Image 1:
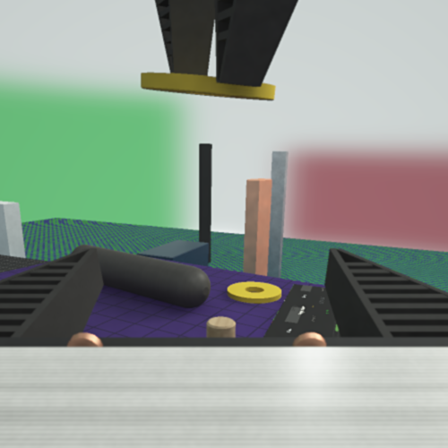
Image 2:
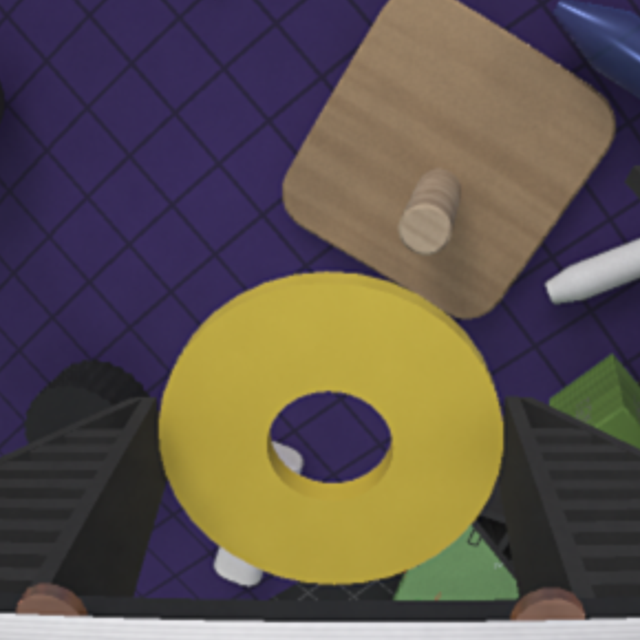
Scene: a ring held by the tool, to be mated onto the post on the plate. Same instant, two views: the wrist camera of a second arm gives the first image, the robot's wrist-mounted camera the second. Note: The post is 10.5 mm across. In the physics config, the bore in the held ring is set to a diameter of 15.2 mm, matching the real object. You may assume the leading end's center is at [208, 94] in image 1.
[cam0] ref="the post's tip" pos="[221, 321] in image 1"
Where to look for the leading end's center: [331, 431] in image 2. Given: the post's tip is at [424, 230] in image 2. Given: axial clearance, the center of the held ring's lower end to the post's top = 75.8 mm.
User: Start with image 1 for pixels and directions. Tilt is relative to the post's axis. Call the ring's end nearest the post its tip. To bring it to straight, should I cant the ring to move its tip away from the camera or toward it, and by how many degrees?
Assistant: Tip toward the camera, 8°
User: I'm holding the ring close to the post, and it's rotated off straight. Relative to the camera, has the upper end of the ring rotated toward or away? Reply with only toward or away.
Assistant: toward
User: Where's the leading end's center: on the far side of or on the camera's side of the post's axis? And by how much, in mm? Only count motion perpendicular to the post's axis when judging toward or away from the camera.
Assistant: far side, 2 mm
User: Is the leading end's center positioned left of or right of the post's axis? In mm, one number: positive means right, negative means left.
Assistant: -5
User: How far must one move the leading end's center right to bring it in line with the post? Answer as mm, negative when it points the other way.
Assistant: +5
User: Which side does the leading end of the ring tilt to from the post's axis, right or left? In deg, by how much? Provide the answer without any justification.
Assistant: left, 3°
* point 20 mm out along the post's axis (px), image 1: [222, 268]
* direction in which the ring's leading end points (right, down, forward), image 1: [-0.08, 0.91, 0.40]
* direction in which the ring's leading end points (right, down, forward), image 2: [0.00, -0.52, 0.86]
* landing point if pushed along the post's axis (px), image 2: [404, 249]
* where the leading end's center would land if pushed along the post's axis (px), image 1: [206, 319]
